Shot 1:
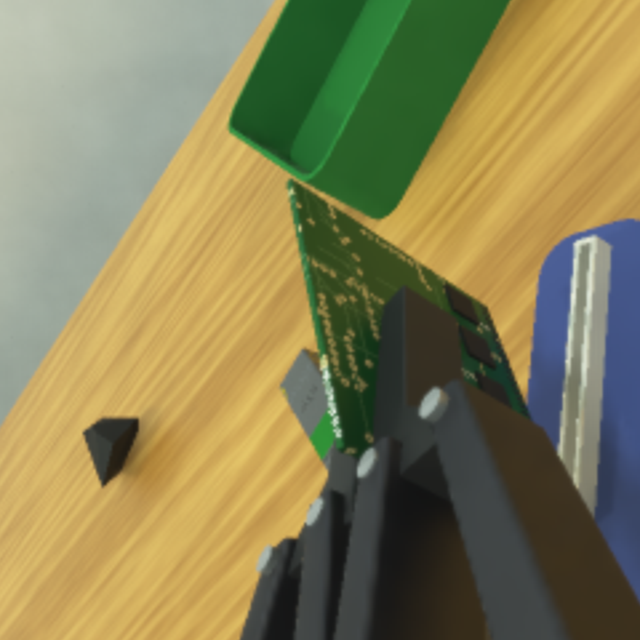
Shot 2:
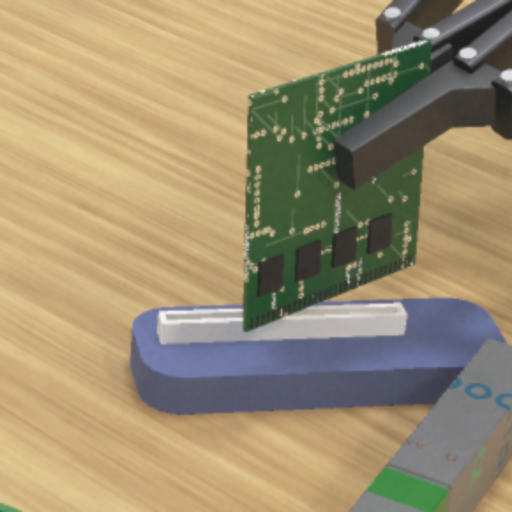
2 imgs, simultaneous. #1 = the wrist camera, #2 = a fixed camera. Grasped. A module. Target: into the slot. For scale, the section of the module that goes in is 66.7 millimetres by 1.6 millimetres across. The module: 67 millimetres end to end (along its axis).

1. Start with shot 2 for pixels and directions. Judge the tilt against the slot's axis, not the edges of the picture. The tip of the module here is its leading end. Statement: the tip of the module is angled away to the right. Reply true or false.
true
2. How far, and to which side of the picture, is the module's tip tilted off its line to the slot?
4.2° to the right
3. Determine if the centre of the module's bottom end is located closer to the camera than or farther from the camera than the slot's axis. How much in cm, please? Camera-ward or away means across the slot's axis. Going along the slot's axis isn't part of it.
closer, 0.33 cm
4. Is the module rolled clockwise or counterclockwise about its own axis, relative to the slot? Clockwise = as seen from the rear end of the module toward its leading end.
counterclockwise
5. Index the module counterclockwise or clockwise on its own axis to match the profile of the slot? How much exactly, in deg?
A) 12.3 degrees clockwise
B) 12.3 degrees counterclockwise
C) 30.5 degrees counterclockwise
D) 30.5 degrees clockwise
D
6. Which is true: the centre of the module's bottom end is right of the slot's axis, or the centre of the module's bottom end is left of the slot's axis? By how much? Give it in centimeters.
right, 1.29 cm
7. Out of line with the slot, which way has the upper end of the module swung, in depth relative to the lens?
Away from the lens
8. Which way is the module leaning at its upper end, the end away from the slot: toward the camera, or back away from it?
Back away from it
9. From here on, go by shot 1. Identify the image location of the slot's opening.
(574, 370)
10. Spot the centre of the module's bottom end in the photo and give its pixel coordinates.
(525, 409)
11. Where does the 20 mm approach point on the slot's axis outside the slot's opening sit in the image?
(521, 345)
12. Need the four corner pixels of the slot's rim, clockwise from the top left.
(579, 244), (589, 241), (570, 514), (558, 514)
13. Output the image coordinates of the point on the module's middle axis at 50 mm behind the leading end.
(377, 330)
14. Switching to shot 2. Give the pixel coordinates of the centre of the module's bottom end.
(331, 296)
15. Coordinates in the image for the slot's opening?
(283, 312)
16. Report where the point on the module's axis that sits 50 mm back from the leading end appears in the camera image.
(340, 128)
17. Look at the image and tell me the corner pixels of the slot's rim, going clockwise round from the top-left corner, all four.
(165, 313), (397, 305), (400, 311), (167, 319)
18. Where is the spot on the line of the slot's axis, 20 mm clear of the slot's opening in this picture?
(291, 251)
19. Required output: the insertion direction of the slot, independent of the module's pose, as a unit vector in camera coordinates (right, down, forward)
[-0.06, 0.82, 0.57]
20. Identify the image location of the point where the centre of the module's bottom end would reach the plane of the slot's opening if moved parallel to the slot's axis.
(328, 323)
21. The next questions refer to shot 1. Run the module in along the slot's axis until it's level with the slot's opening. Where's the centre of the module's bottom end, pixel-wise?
(548, 418)
